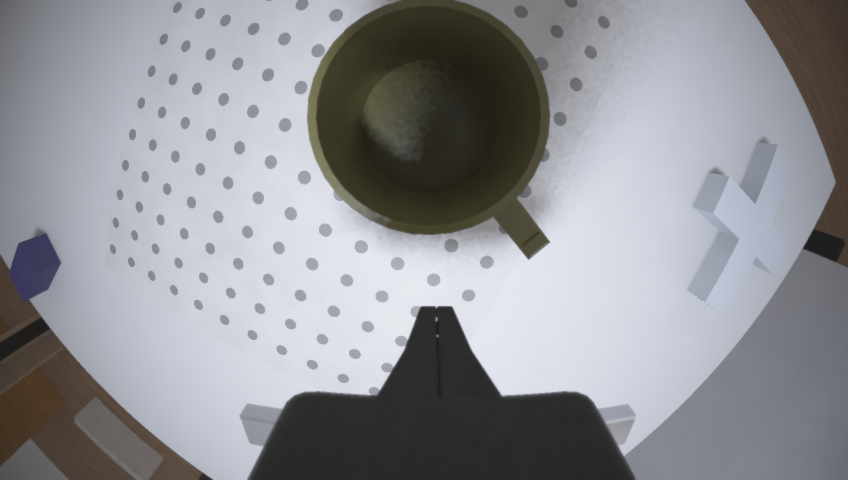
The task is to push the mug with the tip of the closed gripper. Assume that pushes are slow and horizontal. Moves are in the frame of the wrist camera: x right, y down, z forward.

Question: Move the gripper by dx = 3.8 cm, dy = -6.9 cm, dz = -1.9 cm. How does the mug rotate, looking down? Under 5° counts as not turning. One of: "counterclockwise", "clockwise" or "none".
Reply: counterclockwise
